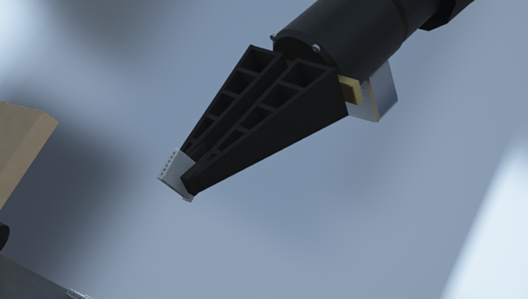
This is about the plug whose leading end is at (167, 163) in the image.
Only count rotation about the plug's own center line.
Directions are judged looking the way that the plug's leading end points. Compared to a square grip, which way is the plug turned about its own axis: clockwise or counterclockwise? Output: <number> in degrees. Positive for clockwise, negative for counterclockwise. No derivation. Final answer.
+7
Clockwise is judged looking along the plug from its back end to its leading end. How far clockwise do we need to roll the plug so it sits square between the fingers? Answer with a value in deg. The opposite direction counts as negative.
-7
